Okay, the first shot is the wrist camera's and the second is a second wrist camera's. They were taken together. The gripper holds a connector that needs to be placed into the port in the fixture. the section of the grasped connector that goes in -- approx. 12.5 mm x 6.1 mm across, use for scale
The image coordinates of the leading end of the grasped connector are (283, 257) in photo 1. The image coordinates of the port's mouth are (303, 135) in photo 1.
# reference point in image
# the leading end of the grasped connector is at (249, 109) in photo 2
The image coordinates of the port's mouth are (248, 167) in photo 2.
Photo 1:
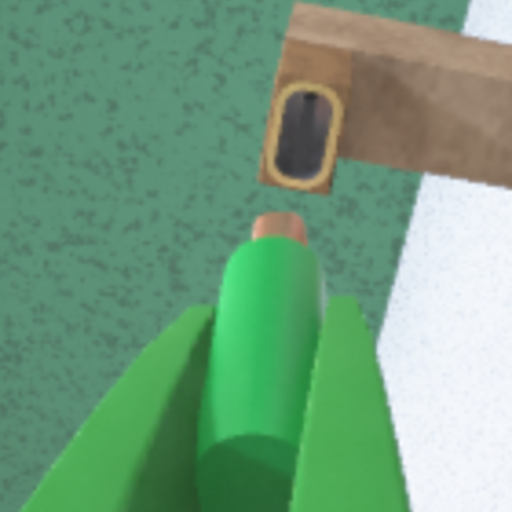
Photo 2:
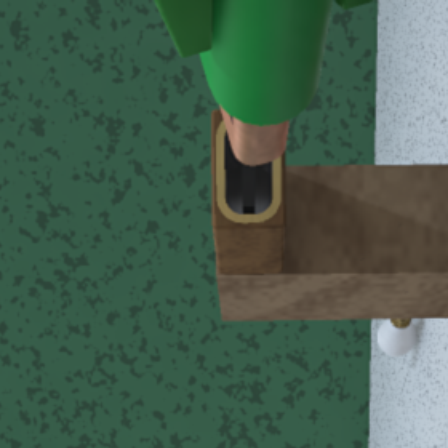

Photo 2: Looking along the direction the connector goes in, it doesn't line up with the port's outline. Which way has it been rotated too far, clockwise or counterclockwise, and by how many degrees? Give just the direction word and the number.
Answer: counterclockwise 16
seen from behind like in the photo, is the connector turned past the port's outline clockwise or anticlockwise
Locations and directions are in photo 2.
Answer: anticlockwise
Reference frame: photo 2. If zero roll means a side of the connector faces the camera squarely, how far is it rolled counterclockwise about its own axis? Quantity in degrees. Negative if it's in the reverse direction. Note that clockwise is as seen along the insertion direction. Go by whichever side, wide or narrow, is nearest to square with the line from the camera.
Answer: +19
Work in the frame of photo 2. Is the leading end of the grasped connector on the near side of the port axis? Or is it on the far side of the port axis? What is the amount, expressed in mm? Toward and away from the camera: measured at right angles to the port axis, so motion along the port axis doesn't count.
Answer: 6 mm to the near side
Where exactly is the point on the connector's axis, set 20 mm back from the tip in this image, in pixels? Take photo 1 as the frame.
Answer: (275, 344)
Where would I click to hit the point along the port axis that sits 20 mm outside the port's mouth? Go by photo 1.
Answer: (292, 194)
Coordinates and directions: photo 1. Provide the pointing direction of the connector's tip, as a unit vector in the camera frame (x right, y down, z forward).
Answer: [-0.04, -0.48, 0.88]
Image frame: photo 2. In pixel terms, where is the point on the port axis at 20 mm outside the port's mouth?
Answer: (246, 76)
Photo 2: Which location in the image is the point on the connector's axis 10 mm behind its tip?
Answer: (251, 49)
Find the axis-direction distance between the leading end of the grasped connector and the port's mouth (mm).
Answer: 24
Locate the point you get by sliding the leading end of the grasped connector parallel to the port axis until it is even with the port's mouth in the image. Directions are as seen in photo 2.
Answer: (251, 213)
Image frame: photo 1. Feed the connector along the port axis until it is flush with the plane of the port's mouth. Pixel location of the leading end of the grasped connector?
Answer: (297, 178)
